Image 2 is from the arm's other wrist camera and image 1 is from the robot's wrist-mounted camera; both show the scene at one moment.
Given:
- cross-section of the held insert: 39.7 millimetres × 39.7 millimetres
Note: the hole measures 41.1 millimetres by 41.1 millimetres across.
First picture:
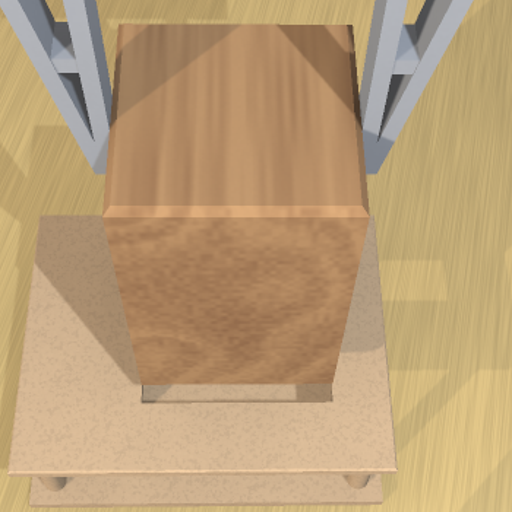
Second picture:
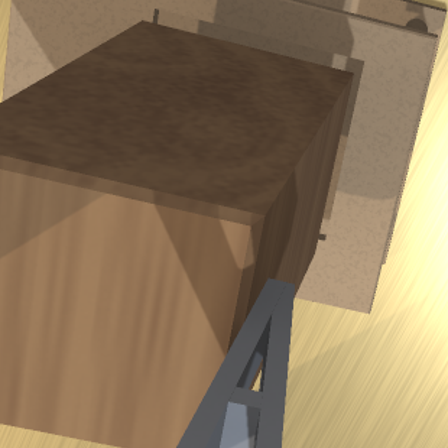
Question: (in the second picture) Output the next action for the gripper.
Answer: It's lined up and straight, so slide it straight in.
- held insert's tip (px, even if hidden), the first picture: (237, 304)
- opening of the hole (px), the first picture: (236, 318)
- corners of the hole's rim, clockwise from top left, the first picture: (149, 242), (323, 242), (332, 402), (141, 403)
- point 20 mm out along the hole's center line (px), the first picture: (236, 272)
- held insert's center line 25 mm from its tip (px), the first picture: (236, 241)
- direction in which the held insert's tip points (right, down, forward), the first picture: [-0.02, 0.47, 0.88]
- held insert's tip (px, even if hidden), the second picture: (234, 139)
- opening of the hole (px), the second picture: (243, 130)
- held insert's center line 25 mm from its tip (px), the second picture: (188, 194)
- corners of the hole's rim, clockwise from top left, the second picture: (154, 8), (364, 61), (325, 241), (128, 196)
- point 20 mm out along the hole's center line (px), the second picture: (210, 169)
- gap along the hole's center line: 6 mm
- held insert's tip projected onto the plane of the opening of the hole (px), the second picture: (244, 128)
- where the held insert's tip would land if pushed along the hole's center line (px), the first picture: (237, 317)
